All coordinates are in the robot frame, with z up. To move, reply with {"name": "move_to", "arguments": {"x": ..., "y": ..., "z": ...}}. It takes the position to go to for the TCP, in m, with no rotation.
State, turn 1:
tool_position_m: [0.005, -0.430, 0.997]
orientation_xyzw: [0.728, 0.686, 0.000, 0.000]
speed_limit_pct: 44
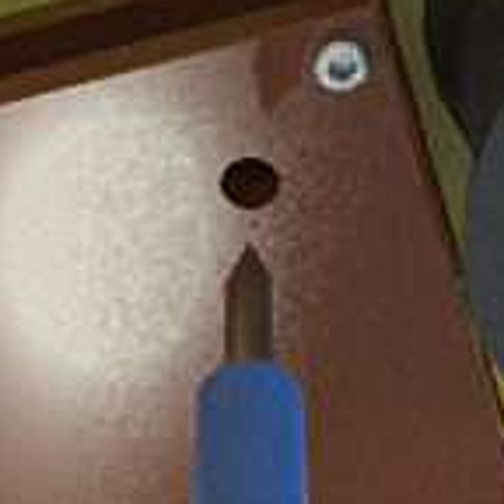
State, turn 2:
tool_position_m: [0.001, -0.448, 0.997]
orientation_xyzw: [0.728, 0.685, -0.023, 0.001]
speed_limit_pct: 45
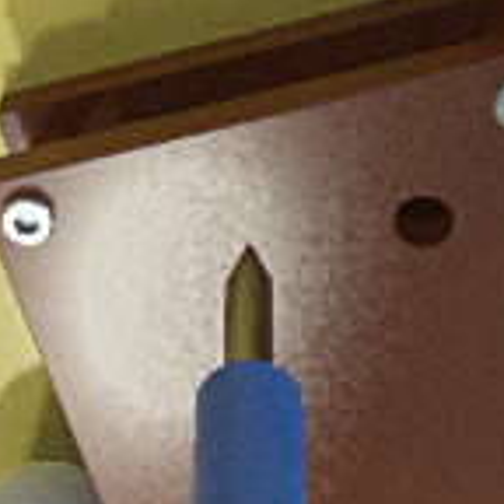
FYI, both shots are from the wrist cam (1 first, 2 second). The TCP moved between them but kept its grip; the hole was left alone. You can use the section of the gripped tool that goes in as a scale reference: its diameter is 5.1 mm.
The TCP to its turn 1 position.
{"name": "move_to", "arguments": {"x": 0.005, "y": -0.430, "z": 0.997}}

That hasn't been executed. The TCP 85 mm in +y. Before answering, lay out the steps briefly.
Now at [0.001, -0.448, 0.997]
Move by [0.000, 0.085, 0.000]
x: 0.001 + 0.000 = 0.001
y: -0.448 + 0.085 = -0.363
z: 0.997 + 0.000 = 0.997
So: {"name": "move_to", "arguments": {"x": 0.001, "y": -0.363, "z": 0.997}}

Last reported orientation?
[0.728, 0.685, -0.023, 0.001]
